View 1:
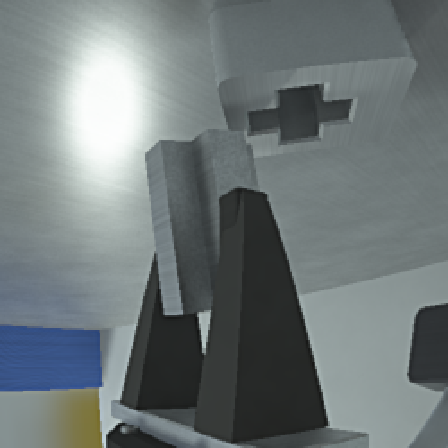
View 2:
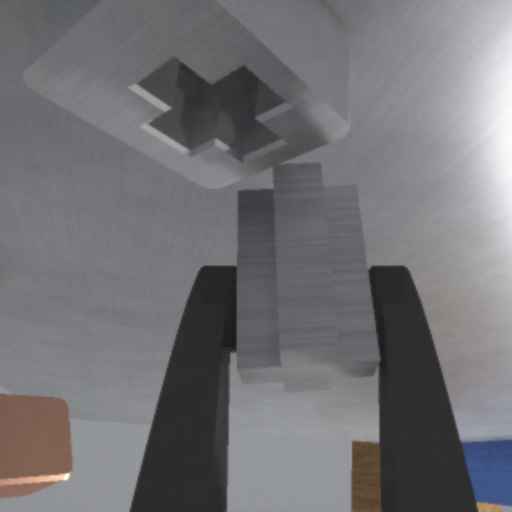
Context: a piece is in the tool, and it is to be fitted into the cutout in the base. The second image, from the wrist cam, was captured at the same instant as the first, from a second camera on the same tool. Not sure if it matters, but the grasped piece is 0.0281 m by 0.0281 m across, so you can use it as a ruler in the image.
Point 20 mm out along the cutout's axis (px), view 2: (201, 202)
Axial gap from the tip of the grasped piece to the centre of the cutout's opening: 6 mm

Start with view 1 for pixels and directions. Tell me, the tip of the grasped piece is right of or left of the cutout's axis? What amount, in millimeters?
Left, 29 mm

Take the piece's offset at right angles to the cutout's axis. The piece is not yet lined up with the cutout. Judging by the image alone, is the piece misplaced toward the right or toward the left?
Toward the left
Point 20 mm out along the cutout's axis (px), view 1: (313, 183)
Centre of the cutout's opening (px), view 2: (213, 117)

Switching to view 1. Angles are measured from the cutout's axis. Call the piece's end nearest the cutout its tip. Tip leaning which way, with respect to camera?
Toward the camera.
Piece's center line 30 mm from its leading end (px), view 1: (214, 257)

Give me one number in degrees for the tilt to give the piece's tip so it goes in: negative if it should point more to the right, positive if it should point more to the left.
-2°

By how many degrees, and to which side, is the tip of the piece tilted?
2° to the left
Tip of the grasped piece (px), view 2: (297, 201)
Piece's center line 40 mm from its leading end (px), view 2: (307, 357)

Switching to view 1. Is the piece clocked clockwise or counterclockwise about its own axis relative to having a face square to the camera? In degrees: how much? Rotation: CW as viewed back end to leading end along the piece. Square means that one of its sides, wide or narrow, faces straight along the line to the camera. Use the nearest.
Clockwise, 31°
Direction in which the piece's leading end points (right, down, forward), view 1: [-0.14, -0.98, 0.16]
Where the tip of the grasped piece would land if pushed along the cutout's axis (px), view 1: (197, 131)
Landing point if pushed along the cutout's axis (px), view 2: (298, 181)
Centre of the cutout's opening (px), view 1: (301, 117)
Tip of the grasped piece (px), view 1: (199, 148)
